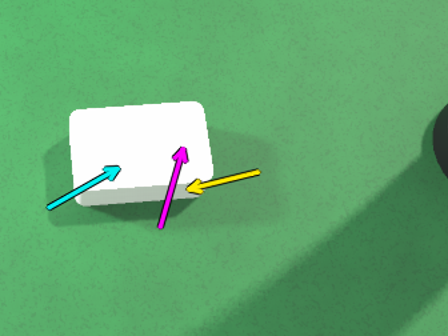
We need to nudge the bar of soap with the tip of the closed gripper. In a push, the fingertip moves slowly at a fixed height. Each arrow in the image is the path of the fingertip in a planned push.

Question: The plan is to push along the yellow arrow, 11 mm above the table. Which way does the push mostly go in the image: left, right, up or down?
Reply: left

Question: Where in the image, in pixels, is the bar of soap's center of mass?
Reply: [138, 154]

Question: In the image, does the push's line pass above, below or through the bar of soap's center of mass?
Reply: Below it

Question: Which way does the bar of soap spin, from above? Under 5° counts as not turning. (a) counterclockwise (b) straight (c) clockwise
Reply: c
